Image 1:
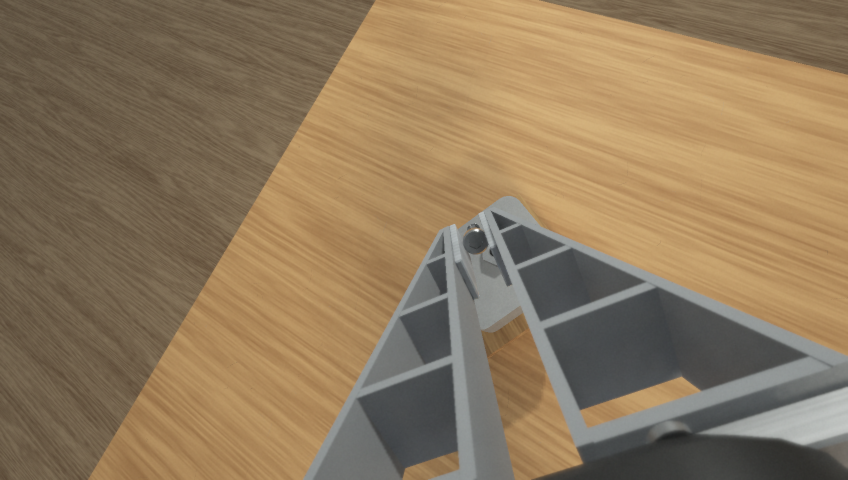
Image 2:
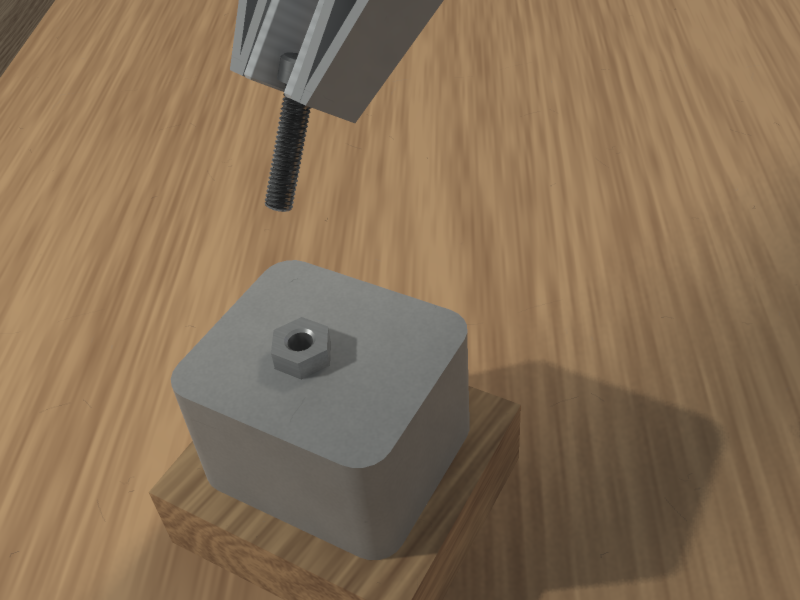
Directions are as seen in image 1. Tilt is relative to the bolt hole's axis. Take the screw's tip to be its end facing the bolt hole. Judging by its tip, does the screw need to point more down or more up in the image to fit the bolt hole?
down

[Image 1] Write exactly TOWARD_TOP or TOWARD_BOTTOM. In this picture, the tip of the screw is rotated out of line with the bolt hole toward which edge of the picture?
TOWARD_TOP

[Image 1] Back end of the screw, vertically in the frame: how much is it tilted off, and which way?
24°, down

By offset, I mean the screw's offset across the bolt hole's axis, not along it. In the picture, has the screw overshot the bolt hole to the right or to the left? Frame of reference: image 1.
It has overshot to the left.

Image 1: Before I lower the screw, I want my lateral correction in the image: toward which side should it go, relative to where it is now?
The right.

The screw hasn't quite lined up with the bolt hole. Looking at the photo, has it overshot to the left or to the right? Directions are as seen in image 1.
It has overshot to the left.

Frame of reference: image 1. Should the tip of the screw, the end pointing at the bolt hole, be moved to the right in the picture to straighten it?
Yes

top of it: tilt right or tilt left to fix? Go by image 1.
left

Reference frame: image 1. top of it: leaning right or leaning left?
right
